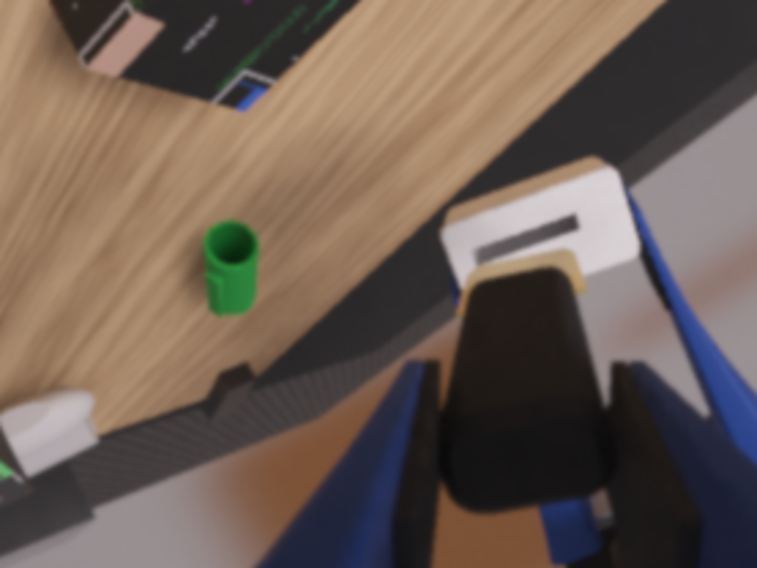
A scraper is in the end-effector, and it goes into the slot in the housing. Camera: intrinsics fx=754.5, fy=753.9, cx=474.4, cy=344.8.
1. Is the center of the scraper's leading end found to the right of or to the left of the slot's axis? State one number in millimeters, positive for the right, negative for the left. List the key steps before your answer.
Tip at [520, 258], slot at [525, 239]
Gap along the axis ≈ 14.8 mm
Pushed straight in, it lands at [518, 245]
Its miss has a component of 6.7 px to the left
Scale that way ≈ 3.92 px/mm
Offset = 6.7 / 3.92 = 1.7 mm
Answer: -1.7
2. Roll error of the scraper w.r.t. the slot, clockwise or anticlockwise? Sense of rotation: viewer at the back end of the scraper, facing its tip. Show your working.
Across its tip, its midline runs from [478, 267] to [563, 248]
Matched to the slot, that would run from [480, 272] to [562, 243]
So it's rolled about 7° clockwise
Answer: clockwise
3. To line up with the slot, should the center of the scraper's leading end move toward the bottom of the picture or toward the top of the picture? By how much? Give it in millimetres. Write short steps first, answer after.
Tip at [520, 258], slot at [525, 239]
Gap along the axis ≈ 14.8 mm
Pushed straight in, it lands at [518, 245]
Its miss has a component of 5.4 px toward the bottom of the picture
Scale that way ≈ 3.87 px/mm
Offset = 5.4 / 3.87 = 1.4 mm
Answer: 1.4 mm up
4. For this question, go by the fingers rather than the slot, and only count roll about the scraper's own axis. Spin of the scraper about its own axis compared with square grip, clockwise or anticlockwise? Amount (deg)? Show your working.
Across its tip, its midline runs from [478, 267] to [563, 248]
Square in the fingers, that would run from [477, 257] to [564, 258]
So it's rolled about 14° anticlockwise
Answer: 14 deg anticlockwise
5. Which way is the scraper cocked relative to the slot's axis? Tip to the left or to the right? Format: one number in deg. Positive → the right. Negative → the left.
2
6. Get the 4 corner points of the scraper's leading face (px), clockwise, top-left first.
[478, 265], [563, 247], [563, 249], [479, 268]
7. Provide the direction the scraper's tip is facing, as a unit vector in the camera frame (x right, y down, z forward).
[0.05, -0.34, 0.94]
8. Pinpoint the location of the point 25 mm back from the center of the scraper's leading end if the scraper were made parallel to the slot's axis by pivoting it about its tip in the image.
[525, 284]
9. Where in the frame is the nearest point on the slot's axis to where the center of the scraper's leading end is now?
[528, 252]
